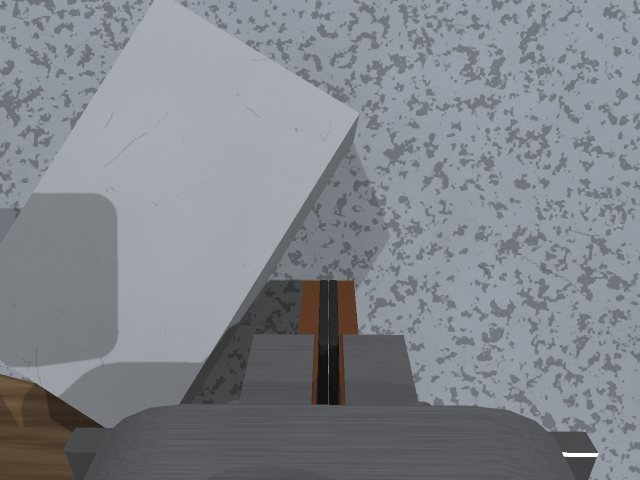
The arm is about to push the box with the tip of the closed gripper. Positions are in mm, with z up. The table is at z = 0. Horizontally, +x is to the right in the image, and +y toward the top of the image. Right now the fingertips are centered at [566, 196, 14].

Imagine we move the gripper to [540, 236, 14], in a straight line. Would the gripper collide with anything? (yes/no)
yes

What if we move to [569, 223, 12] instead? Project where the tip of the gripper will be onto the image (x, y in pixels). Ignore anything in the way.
[339, 222]

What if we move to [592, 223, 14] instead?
[413, 223]
